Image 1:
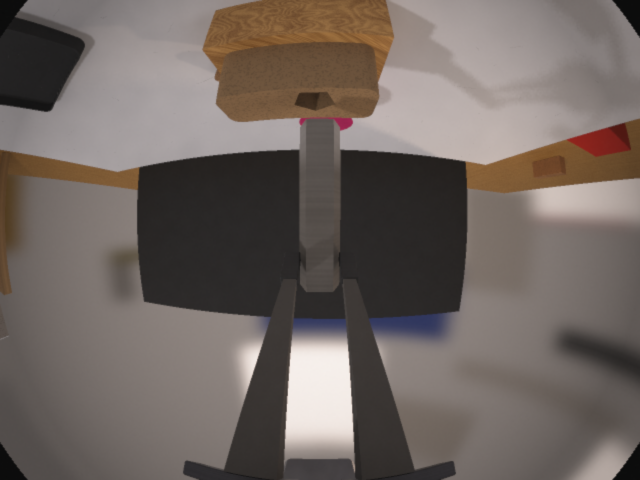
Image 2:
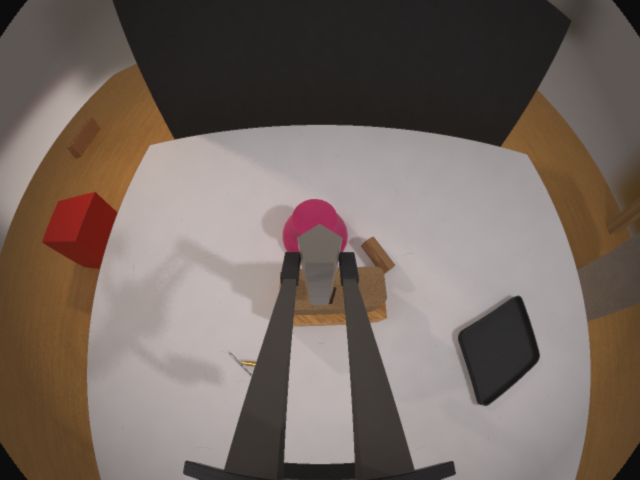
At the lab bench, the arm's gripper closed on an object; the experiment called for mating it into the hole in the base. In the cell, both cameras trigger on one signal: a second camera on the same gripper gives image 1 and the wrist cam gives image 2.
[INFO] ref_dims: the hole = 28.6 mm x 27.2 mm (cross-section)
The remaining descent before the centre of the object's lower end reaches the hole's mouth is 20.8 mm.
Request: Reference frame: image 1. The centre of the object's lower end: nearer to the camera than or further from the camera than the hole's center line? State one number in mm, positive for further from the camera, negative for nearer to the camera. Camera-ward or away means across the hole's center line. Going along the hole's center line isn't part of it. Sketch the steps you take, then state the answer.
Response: Image 1: tip at (320, 124), hole at (314, 101)
Image 2: tip at (319, 293), hole at (323, 292)
Let g be the gap along the axis, d the offset away from image 1's camera, and s the offset to the right in image 1
s ≈ 3.8 mm
In image 1 it looks 15.3 mm out along the axis: 0.87 g + 0.49 d - 0.01 s = 15.3
In image 2 it looks -1.3 mm out along the axis: 0.22 g + 0.97 d - 0.07 s = -1.3
Solving: g = 20.9 mm, d = -5.8 mm
=> -5.8
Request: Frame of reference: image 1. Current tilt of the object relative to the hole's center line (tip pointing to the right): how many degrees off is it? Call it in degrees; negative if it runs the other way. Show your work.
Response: Tip at (320, 124)
50 mm back along its center line: (319, 203)
If it were straight, that would be at (319, 203)
The difference has a component of 0.5 px to the right
At about 1.67 px/mm, that's 0.5 / 1.67 = 0.3 mm
Its back end leans asin(0.3 / 50) = 0° that way
=> 0
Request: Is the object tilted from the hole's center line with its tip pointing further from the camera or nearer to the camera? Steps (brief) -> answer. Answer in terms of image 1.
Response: If it were straight, the object would be seen about 66° from end-on
It's seen about 70° from end-on
Its back end leans 70 - 66 = 4° further from the camera, so its tip points nearer to the camera
=> Nearer
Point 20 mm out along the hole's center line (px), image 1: (313, 127)
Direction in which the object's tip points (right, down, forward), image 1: [0.00, -0.99, -0.13]
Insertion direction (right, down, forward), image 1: [0.01, -1.00, -0.08]
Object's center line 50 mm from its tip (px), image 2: (319, 276)
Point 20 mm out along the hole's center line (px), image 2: (323, 288)
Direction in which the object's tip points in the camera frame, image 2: [0.00, 0.48, 0.88]
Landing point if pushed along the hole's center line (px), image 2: (319, 298)
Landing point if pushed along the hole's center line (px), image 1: (320, 97)
